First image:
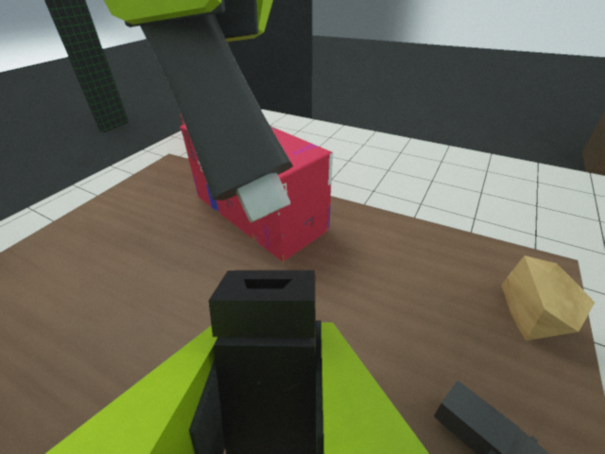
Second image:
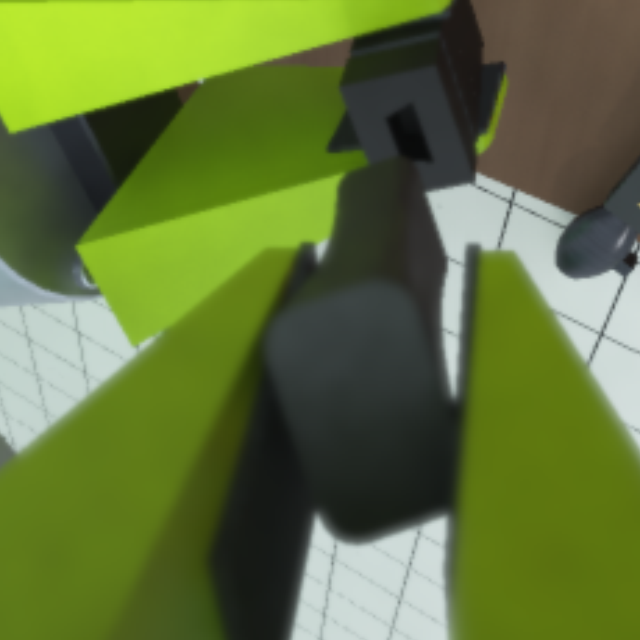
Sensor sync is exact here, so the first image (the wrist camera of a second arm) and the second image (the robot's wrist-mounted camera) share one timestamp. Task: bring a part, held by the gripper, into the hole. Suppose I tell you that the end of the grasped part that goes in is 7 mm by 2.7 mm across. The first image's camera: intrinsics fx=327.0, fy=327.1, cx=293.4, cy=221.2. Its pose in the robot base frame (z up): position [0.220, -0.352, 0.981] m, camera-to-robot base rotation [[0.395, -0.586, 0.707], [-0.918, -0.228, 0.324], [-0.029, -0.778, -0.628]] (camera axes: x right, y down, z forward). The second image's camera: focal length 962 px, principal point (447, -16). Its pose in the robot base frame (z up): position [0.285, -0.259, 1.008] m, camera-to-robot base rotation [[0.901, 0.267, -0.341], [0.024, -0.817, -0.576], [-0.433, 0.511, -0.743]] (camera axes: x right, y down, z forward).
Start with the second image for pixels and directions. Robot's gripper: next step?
Tilt the part's rear end 27.3° away from the camera, pivoting on its tip. Twist it 2.7° clockwise, as seen from its rear end. Shift the part 1 mm toward the camera. Then slide it straight in.
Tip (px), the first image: (269, 213)
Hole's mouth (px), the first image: (266, 283)
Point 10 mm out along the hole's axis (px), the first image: (262, 224)
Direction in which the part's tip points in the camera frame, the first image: [0.43, 0.91, 0.01]
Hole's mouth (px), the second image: (408, 135)
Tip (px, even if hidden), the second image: (394, 215)
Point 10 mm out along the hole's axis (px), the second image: (398, 193)
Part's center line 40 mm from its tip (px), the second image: (373, 368)
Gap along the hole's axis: 12 mm
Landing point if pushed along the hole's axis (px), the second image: (406, 145)
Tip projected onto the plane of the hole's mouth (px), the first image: (273, 285)
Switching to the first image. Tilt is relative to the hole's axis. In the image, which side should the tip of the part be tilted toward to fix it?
Left
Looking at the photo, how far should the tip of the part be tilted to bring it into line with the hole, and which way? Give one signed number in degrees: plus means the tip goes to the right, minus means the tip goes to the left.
-21.8°
